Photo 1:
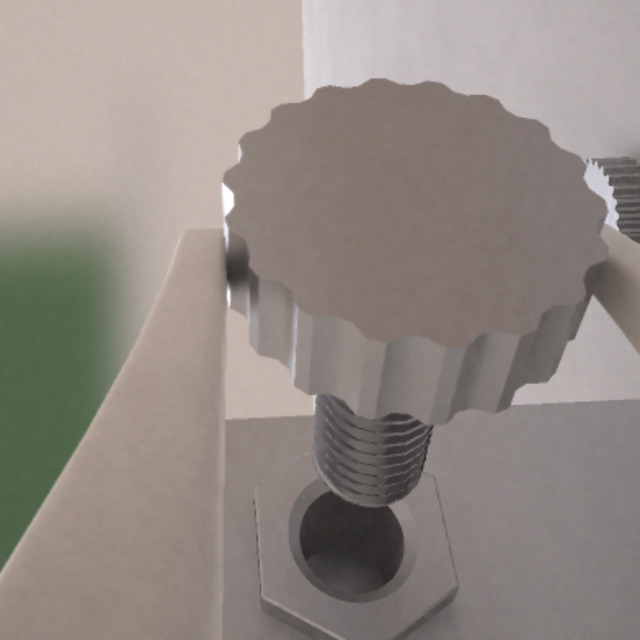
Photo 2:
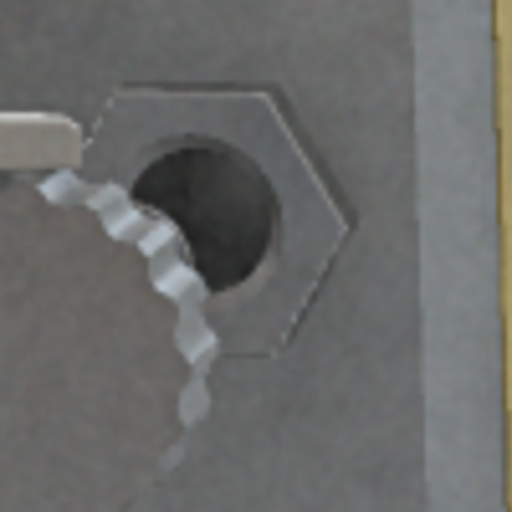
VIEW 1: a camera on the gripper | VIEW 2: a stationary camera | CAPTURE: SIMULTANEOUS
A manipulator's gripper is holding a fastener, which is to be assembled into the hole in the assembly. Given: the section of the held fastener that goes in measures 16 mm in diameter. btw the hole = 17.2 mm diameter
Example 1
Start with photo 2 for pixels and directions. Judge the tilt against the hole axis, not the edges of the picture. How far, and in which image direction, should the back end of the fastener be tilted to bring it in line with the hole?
3° to the left
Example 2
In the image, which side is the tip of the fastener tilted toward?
Left
